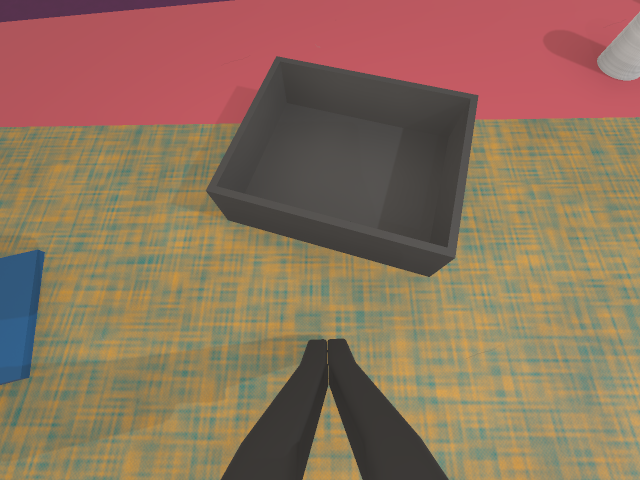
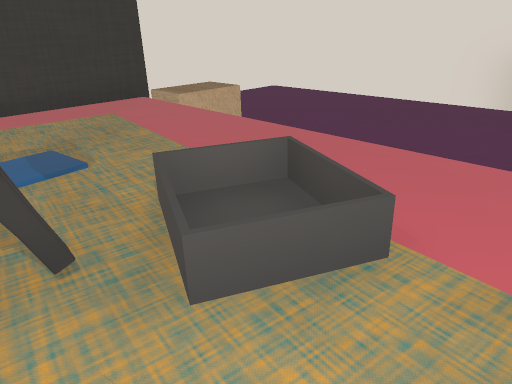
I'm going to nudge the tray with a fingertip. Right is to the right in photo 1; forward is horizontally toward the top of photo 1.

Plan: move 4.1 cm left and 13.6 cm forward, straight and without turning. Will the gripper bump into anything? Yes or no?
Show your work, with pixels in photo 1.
Path of the gripper's tip: [327, 350] to [263, 130]
Height above the table: 1.1 cm to 1.1 cm
After 5.7 cm, a finger hits the tray at [310, 235].
Answer: Yes
